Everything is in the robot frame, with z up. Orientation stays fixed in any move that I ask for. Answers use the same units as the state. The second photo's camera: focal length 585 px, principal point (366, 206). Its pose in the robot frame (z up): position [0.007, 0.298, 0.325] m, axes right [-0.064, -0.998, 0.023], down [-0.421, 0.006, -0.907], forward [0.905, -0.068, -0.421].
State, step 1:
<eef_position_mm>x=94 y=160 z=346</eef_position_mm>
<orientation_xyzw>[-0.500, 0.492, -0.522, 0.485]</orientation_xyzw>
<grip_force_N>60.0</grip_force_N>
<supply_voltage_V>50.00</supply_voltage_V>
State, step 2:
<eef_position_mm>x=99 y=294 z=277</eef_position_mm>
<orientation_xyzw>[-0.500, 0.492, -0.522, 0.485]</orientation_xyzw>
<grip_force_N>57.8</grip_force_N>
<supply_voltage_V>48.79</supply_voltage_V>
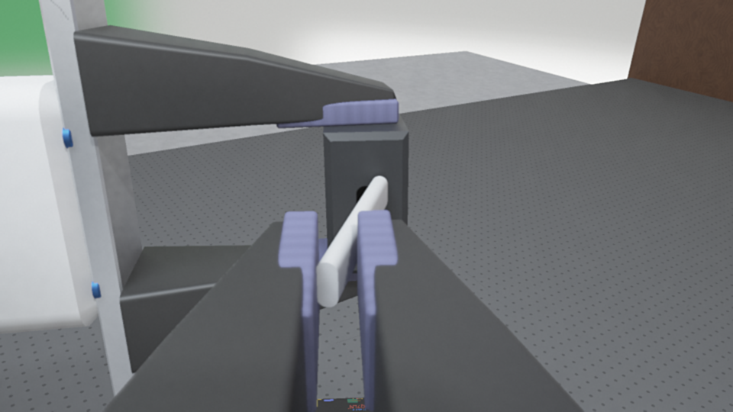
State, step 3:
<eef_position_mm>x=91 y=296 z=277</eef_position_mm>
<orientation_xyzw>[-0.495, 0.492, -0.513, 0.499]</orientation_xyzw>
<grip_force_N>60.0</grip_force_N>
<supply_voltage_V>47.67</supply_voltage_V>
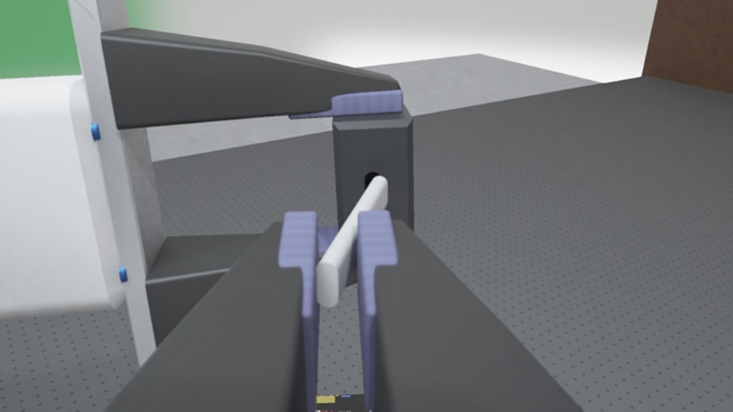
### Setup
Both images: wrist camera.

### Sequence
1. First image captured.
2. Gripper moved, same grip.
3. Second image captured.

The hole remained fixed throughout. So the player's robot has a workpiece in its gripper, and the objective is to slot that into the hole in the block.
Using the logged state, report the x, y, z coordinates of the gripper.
x=91 y=296 z=277
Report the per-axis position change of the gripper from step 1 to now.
x=-3 y=136 z=-69
